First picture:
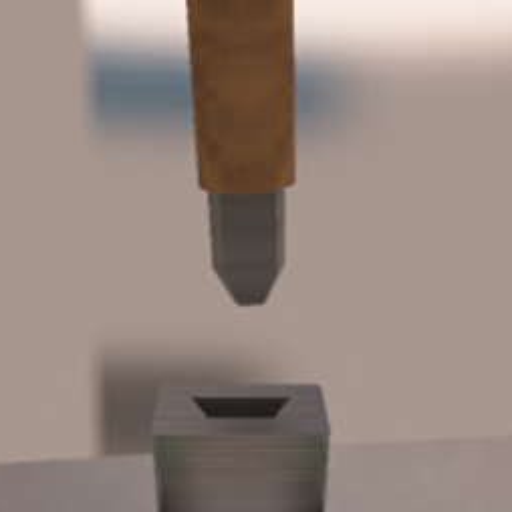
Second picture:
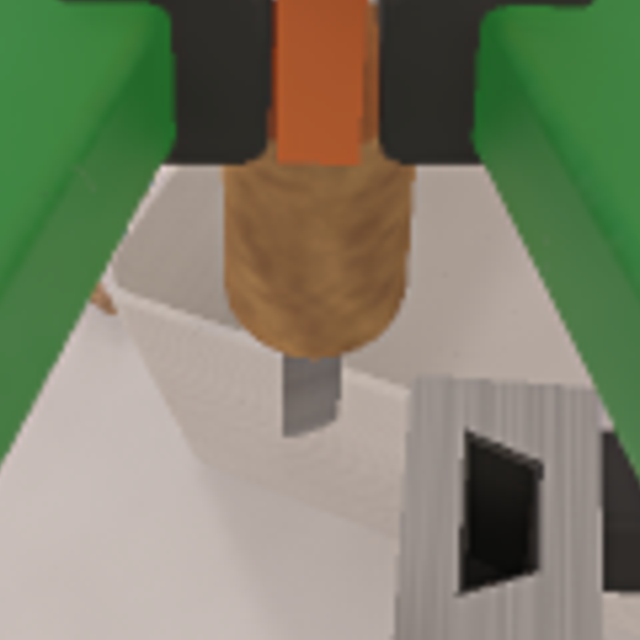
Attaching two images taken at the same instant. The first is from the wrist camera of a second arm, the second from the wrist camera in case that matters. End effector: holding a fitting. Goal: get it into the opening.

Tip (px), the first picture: [251, 303]
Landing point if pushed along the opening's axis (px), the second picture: [311, 480]
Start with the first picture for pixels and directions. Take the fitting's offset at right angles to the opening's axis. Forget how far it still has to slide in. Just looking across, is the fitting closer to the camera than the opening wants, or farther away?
farther away
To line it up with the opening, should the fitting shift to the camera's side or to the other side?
the camera's side
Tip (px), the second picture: [312, 407]
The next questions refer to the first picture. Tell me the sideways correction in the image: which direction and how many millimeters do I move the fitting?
Left, 2 mm
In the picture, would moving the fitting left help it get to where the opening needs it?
Yes
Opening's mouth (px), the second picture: [501, 512]
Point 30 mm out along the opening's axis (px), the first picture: [240, 204]
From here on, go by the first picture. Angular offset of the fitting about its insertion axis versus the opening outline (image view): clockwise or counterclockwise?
counterclockwise
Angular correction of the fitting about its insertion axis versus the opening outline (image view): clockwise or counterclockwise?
clockwise
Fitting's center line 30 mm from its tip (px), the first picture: [243, 101]
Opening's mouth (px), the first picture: [240, 407]
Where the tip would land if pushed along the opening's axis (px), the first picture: [250, 364]
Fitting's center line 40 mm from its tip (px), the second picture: [320, 104]
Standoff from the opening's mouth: 11 mm
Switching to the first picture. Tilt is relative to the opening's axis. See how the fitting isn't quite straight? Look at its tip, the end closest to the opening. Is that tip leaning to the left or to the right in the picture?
Right
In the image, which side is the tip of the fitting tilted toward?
Right
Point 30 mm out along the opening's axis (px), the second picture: [522, 296]
